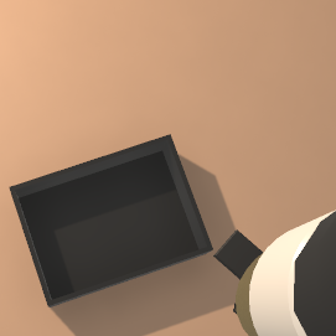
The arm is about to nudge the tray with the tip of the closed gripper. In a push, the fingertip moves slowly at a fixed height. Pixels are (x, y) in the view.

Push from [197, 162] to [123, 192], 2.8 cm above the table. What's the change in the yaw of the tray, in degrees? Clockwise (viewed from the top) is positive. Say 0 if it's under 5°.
-17
